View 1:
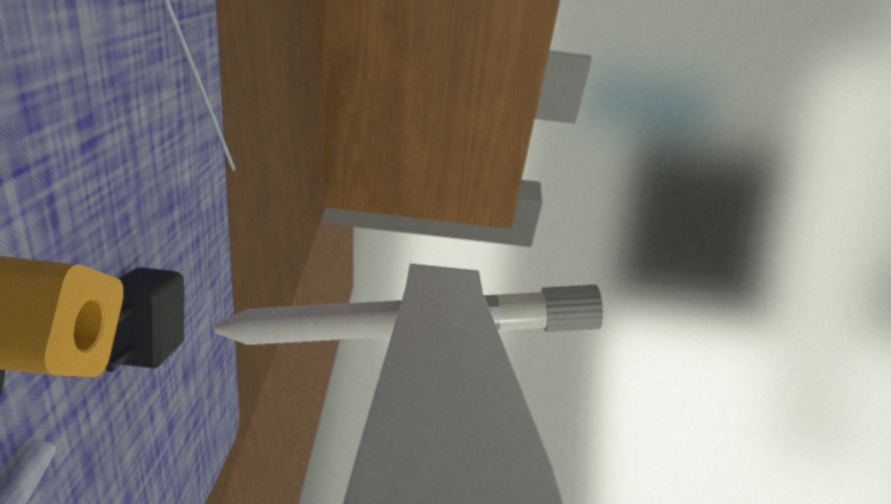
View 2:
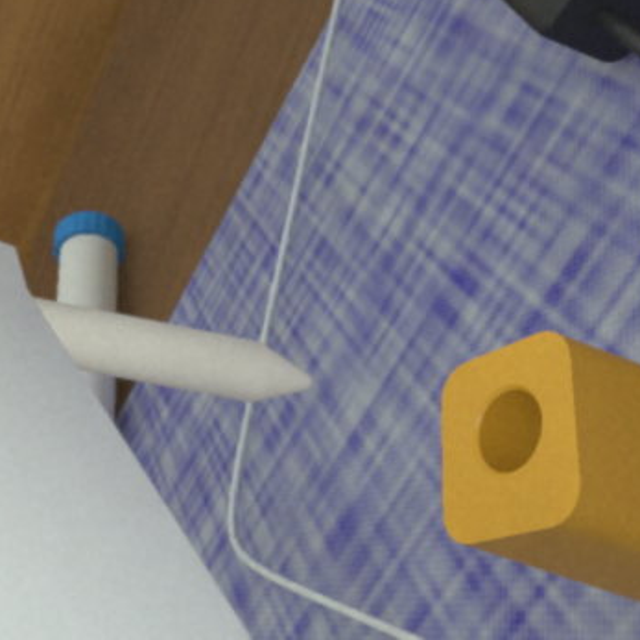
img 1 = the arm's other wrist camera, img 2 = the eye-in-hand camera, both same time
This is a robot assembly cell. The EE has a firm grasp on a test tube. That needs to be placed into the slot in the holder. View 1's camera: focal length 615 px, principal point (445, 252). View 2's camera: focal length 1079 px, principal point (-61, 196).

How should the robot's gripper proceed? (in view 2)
Tilt the test tube's back end 8° toward the top of the picture and 6° to the near side, pivoting on its tip. Move the test tube 3.0 mm toward the top of the picture. Then push it straight in.
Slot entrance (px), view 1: (90, 325)
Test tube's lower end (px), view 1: (215, 328)
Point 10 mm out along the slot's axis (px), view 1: (130, 329)
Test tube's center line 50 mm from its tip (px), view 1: (417, 316)
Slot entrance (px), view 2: (506, 429)
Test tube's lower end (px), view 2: (307, 382)
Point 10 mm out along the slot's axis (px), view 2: (447, 409)
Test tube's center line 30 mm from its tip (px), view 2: (103, 342)
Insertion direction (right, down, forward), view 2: [0.93, 0.33, 0.16]
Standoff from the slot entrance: 31.5 mm
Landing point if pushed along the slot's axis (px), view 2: (493, 446)
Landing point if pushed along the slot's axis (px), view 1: (88, 314)
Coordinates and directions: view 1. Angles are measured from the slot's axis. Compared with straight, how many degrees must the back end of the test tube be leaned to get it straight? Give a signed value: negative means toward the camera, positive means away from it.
+4°
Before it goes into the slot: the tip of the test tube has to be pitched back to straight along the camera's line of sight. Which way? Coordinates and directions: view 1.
Toward the lens
